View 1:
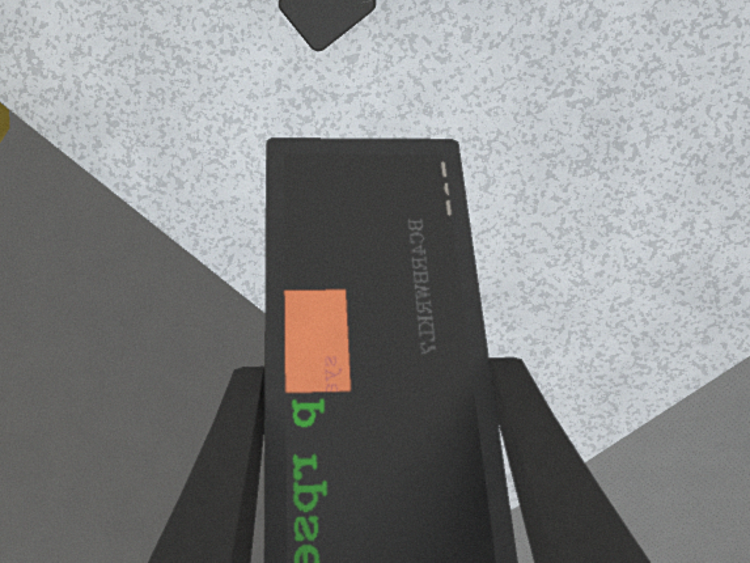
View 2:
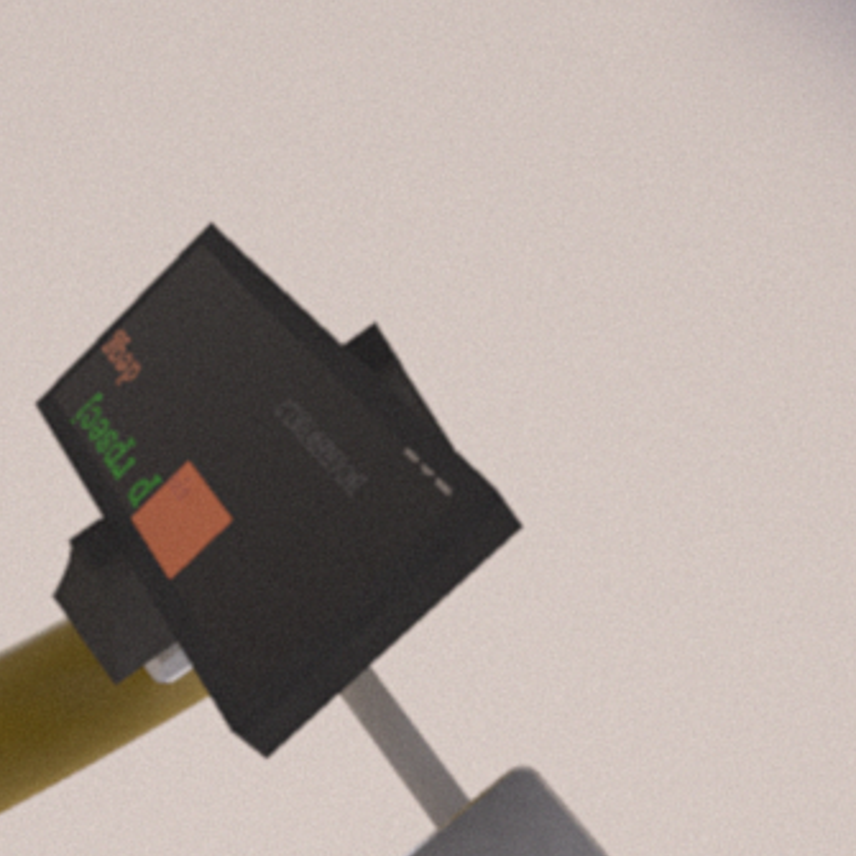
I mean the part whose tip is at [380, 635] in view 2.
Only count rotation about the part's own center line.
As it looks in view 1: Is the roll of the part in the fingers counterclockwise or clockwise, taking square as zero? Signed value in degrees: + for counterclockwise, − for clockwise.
-10.1
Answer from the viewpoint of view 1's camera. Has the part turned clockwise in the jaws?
Yes
